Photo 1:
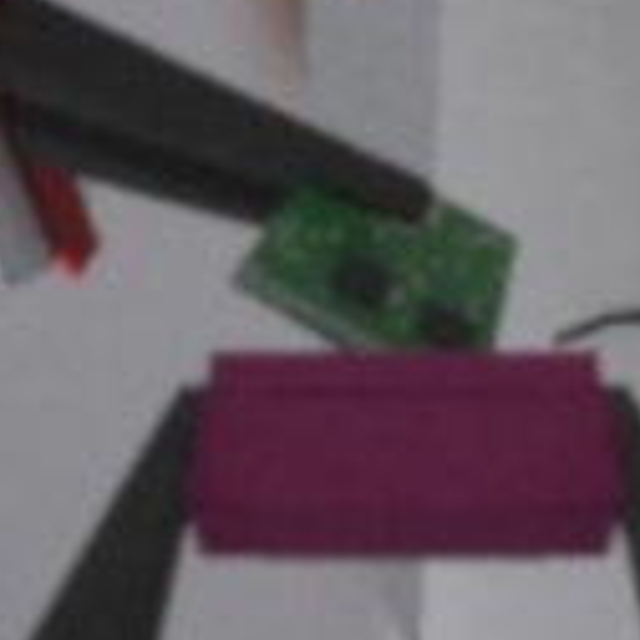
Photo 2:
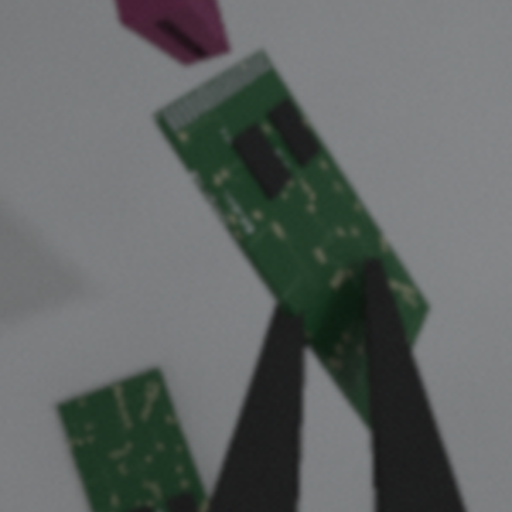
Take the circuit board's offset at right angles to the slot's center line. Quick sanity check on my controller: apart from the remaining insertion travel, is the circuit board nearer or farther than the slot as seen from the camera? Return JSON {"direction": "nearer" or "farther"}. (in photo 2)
{"direction": "nearer"}
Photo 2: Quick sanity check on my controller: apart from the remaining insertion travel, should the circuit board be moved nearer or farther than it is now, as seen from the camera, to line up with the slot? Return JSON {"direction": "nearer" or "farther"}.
{"direction": "farther"}
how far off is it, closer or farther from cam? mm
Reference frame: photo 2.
closer, 7.1 mm
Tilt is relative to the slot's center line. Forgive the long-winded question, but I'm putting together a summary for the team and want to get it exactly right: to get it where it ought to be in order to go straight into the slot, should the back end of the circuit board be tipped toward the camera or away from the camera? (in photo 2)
Toward
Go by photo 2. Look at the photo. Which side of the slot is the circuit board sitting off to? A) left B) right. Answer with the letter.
B
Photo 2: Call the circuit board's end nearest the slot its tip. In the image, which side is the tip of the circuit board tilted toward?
Left
